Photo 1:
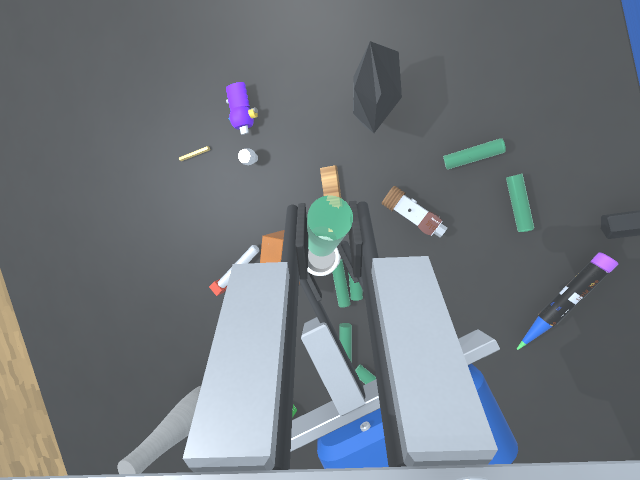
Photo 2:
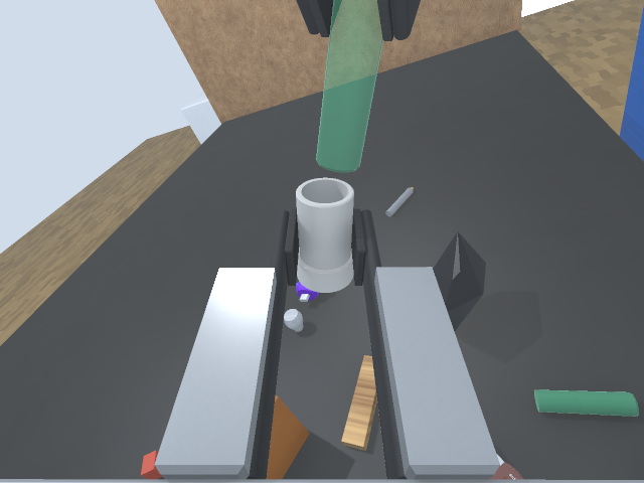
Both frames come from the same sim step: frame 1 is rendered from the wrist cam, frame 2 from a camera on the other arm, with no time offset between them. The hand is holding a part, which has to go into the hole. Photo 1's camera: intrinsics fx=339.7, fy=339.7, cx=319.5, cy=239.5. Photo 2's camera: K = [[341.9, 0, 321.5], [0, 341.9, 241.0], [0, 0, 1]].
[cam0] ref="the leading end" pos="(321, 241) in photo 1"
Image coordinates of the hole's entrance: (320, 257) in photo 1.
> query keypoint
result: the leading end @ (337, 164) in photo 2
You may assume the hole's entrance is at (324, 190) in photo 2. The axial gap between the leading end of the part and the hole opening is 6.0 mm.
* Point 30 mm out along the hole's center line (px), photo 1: (317, 259)
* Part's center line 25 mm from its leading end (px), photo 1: (324, 233)
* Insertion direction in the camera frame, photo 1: [0.03, 0.01, 1.00]
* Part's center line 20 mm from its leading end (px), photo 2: (347, 98)
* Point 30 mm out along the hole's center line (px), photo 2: (324, 91)
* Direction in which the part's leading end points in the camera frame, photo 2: [-0.12, 0.83, 0.55]
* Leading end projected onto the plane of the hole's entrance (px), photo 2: (337, 181)
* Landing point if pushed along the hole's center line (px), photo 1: (322, 241)
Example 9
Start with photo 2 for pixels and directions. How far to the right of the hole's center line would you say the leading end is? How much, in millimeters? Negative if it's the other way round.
+4
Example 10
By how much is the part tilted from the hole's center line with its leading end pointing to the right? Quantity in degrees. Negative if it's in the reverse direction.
-7
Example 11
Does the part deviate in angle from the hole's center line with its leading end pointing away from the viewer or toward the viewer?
Toward
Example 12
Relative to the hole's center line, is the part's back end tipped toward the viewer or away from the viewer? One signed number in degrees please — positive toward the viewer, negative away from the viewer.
-5
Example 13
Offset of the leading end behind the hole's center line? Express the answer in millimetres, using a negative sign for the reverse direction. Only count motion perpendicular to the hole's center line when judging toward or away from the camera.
+6
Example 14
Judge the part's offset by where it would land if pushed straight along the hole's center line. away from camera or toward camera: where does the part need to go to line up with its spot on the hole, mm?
toward camera, 6 mm
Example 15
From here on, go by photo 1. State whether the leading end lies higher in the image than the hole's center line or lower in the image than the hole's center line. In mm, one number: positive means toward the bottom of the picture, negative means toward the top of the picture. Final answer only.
-7
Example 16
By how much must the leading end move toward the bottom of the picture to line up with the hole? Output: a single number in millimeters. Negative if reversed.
+7
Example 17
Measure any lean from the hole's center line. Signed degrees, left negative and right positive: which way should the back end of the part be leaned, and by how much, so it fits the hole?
-4°
